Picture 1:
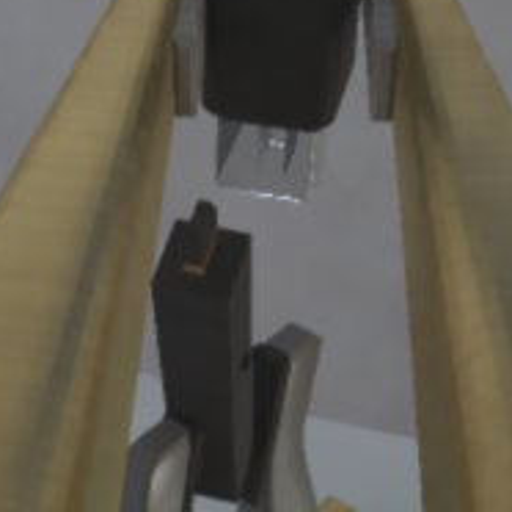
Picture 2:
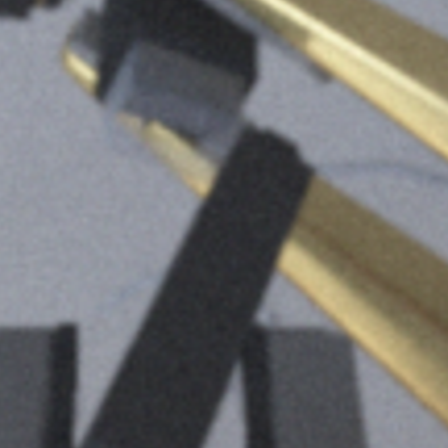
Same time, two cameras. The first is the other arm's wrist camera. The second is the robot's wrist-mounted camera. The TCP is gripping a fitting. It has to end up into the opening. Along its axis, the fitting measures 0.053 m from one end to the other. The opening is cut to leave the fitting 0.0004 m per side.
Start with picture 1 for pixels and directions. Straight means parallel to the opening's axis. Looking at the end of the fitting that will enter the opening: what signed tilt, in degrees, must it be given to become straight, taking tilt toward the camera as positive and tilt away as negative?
-17°

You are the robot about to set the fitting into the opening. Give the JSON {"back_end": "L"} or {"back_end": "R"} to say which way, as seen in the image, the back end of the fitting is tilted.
{"back_end": "R"}

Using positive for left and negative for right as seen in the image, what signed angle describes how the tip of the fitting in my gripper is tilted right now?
2°

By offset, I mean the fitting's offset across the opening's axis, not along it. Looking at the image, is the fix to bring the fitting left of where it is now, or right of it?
The fix is to bring it right.

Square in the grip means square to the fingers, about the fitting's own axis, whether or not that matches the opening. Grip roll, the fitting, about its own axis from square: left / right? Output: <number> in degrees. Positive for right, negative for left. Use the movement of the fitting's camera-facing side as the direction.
+24

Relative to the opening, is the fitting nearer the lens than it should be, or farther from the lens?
Nearer
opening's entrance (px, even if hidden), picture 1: [276, 162]
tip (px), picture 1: [199, 214]
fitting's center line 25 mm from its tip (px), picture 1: [207, 356]
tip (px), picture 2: [279, 139]
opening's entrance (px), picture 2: [173, 137]
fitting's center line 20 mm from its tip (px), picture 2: [230, 248]
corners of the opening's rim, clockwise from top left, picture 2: [151, 118], [205, 139], [195, 156], [141, 136]
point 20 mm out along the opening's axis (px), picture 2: [167, 276]
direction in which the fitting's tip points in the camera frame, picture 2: [0.28, -0.43, 0.86]
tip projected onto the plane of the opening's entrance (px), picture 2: [279, 135]
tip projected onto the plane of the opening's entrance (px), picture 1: [199, 208]
